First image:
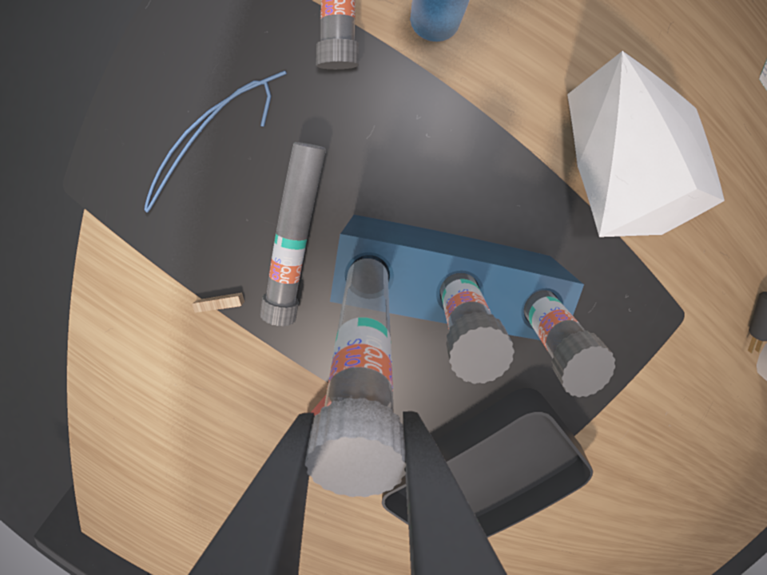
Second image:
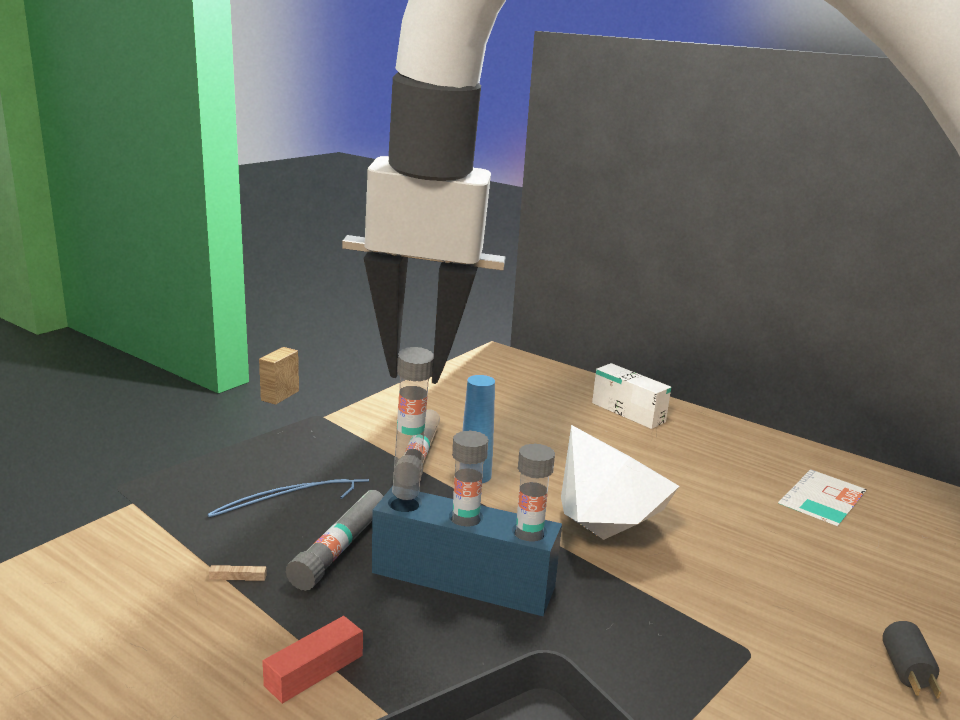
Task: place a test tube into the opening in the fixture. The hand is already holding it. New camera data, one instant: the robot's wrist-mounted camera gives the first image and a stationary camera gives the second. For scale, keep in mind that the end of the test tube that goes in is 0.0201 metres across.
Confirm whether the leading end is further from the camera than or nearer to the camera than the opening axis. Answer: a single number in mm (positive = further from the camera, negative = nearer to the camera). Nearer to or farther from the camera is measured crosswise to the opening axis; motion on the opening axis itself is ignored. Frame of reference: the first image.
-2.2
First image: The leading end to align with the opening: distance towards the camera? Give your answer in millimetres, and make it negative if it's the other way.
-2.2
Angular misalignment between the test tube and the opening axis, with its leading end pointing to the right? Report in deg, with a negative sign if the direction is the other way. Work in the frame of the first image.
-4
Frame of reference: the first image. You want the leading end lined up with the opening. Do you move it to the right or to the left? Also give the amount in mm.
right, 0.6 mm
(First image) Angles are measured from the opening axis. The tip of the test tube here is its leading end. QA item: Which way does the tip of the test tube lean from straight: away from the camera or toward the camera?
The tip leans 4° toward the camera.
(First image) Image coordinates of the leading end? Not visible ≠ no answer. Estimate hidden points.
(367, 276)
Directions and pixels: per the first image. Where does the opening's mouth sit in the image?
(369, 276)
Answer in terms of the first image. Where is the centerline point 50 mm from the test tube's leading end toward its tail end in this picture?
(364, 329)
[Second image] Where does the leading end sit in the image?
(405, 492)
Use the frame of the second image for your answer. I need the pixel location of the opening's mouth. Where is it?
(405, 502)
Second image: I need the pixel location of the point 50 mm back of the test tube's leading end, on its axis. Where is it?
(410, 436)
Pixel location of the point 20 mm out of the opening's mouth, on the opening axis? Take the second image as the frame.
(405, 479)
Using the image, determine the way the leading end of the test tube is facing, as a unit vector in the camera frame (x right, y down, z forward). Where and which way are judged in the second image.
[-0.10, 0.88, 0.47]
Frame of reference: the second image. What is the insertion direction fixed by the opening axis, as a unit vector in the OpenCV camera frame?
[-0.06, 0.92, 0.38]
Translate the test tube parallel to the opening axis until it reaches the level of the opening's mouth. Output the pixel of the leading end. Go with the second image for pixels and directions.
(405, 501)
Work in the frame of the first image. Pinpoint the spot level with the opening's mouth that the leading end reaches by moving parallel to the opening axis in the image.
(368, 271)
